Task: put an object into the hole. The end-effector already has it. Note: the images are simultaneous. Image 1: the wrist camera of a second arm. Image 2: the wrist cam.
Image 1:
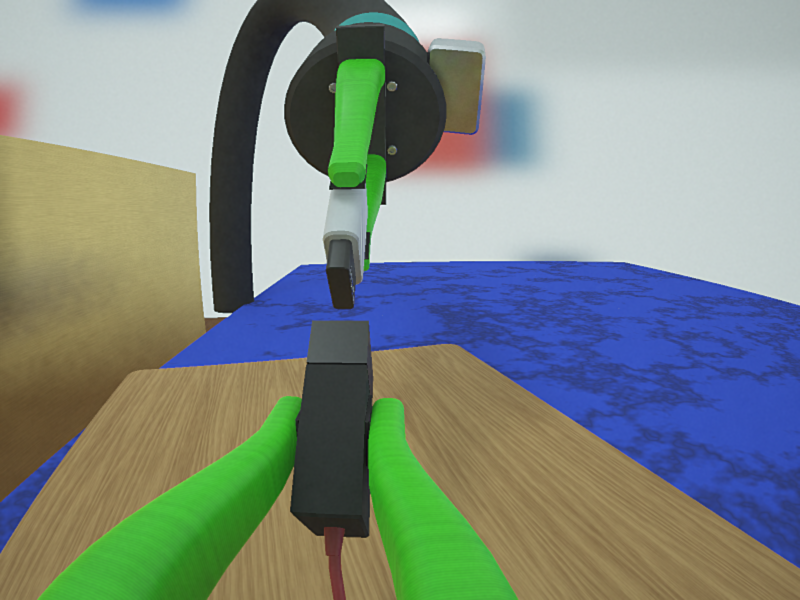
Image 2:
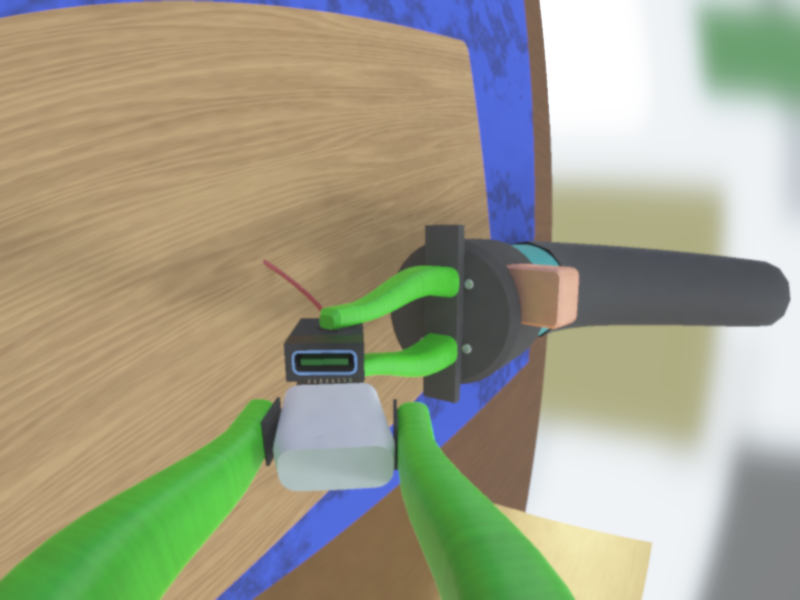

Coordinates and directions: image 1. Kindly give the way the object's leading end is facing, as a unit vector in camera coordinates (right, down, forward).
[-0.01, 0.82, -0.57]

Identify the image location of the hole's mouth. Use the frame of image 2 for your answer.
(324, 362)

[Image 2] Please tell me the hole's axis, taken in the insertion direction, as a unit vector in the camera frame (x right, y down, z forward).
[-0.09, -0.16, 0.98]

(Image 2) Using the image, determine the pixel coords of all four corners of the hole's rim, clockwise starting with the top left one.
(293, 352), (354, 352), (355, 372), (294, 372)

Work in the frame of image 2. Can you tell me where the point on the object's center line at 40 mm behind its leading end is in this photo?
(334, 454)

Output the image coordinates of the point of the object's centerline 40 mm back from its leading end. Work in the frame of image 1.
(351, 195)

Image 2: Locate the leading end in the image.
(330, 388)

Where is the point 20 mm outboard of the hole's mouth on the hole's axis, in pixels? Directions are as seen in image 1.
(350, 292)

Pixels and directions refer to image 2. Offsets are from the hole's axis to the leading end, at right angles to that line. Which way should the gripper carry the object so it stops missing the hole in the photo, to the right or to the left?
It should carry it to the left.

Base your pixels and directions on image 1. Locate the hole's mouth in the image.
(345, 351)

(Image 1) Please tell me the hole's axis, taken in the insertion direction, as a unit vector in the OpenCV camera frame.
[0.00, 0.78, -0.63]

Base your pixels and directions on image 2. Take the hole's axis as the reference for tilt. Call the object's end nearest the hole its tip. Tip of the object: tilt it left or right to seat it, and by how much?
Right by 4°

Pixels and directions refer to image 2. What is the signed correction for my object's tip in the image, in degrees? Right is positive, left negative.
4°

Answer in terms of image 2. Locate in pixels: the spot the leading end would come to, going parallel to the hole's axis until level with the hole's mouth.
(333, 369)

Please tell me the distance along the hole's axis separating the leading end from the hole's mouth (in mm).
18 mm

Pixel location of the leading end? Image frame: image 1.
(340, 290)

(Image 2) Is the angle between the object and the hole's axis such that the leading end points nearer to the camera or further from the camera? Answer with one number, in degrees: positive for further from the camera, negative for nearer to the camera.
2

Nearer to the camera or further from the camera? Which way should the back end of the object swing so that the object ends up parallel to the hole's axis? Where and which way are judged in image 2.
Further

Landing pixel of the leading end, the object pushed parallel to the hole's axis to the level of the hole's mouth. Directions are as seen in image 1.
(334, 345)

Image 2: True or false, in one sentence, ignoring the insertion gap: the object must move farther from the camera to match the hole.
False, it must not move farther from the camera.

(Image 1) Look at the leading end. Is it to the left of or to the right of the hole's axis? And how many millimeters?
Left, 3 mm

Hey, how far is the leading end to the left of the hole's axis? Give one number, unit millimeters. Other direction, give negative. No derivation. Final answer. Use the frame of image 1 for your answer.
3
